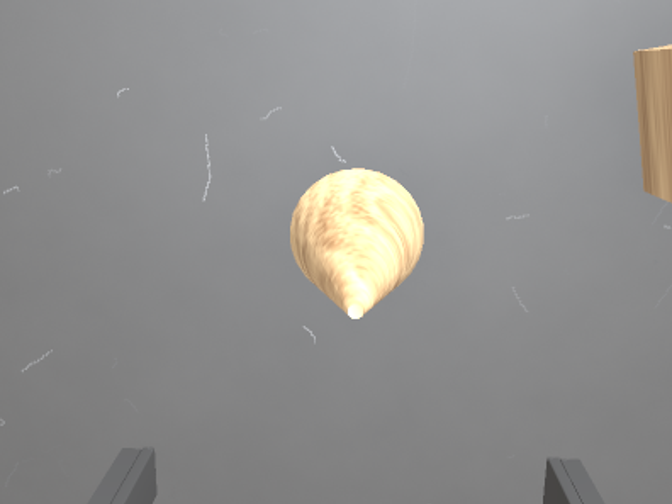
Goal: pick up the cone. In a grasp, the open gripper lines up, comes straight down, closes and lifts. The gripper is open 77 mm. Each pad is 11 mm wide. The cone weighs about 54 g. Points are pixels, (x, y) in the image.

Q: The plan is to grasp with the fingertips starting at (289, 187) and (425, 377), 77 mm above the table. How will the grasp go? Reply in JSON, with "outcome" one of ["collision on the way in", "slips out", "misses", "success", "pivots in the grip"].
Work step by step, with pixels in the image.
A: Way in: clear.
The fingers overlap it by 21 mm from their tips.
Width at the pads: 15 mm
Once gripped, the pads press on it about 15° from head-on.
Weight: about 54 g
Center of mass: (356, 251), 1 mm horizontally from the middle of where it's gripped
The pads can hold that.
Answer: {"outcome": "success"}
